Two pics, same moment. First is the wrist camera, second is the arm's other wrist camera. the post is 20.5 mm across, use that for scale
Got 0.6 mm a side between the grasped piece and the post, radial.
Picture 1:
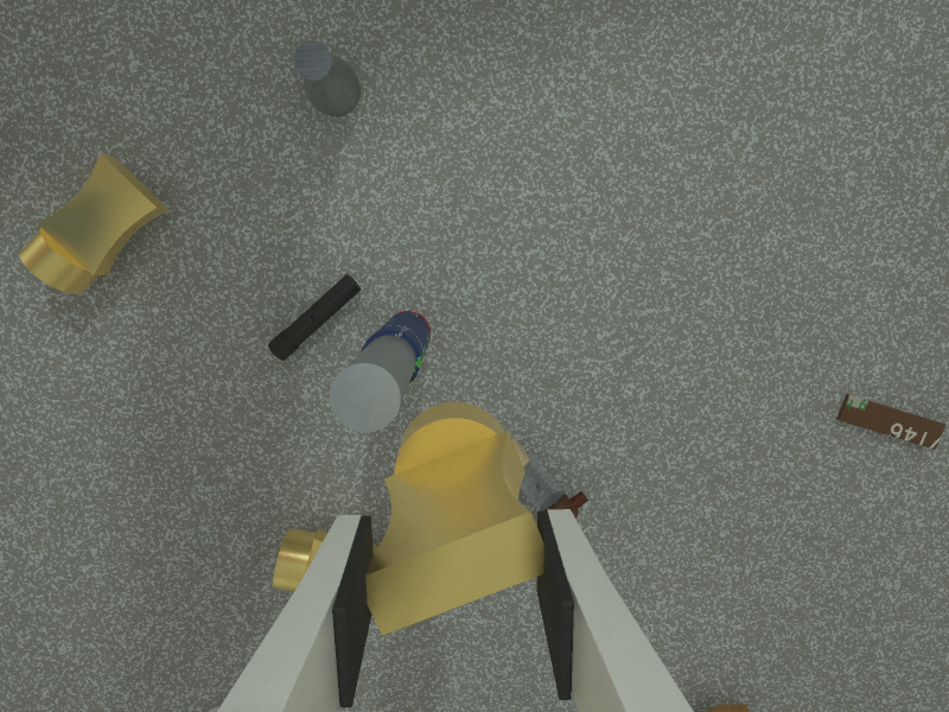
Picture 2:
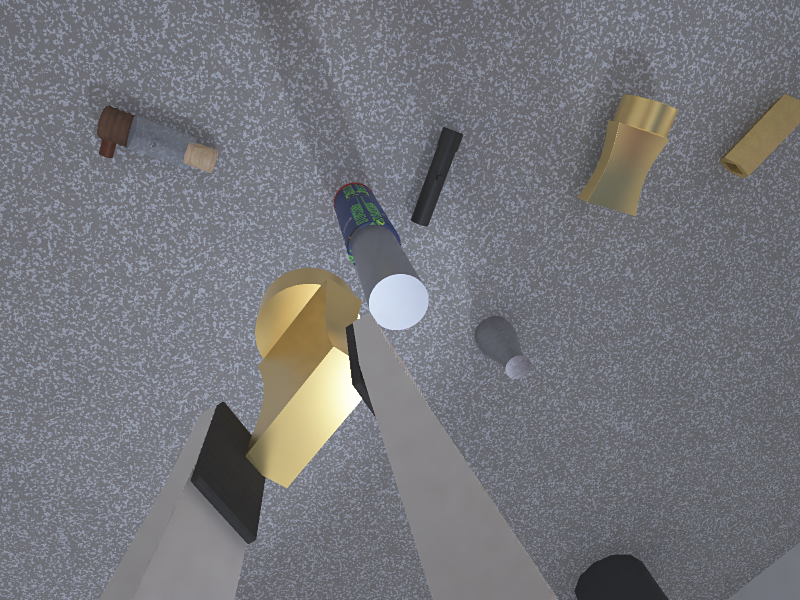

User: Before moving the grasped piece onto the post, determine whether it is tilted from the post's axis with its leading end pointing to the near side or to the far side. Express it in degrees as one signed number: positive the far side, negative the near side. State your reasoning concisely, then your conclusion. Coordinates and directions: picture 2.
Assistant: If it were straight, the grasped piece would be seen about 24° from end-on
It's seen about 22° from end-on
Its rear end leans 24 - 22 = 2° to the near side, so its leading end points to the far side
Final answer: 2

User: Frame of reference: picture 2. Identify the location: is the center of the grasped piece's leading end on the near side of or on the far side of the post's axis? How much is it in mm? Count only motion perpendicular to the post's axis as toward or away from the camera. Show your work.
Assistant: Picture 2: leading end at x=309, y=314, post at x=399, y=302
Picture 1: leading end at x=454, y=454, post at x=365, y=398
Let g be the gap along the axis, d the offset away from picture 2's camera, and s the offset to the right in picture 2
s ≈ -29.1 mm
In picture 2 it looks -8.2 mm out along the axis: 0.42 g + 0.89 d + 0.17 s = -8.2
In picture 1 it looks -0.3 mm out along the axis: 0.27 g - 0.92 d + 0.28 s = -0.3
Solving: g = 6.4 mm, d = -6.7 mm
Final answer: 6.7 mm to the near side
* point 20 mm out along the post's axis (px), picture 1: x=353, y=416
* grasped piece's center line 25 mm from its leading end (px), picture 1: x=454, y=491
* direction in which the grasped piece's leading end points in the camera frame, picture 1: [-0.04, -0.19, 0.98]
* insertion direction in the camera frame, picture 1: [-0.03, -0.16, 0.99]
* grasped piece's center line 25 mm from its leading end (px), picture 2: x=309, y=348
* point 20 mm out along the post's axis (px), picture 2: x=410, y=327
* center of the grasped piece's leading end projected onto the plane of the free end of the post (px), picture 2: x=309, y=306
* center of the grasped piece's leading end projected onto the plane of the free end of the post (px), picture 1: x=454, y=447

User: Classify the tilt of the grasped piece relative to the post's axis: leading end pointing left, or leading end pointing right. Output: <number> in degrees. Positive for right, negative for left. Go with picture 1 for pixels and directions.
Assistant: -1
